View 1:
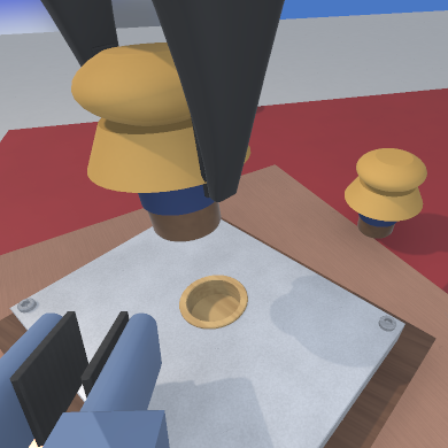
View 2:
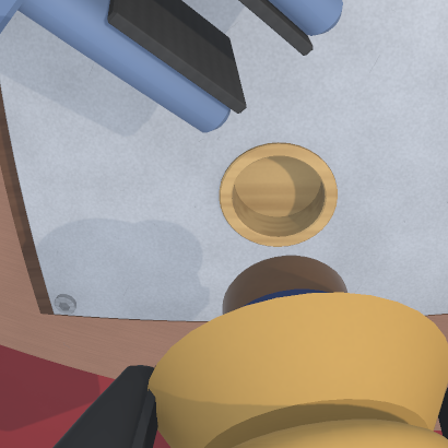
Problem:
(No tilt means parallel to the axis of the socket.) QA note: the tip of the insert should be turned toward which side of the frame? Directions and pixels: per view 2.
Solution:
Right
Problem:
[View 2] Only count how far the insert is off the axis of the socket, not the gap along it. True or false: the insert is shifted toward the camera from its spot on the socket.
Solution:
True
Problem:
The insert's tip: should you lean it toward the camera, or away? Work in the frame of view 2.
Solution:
away
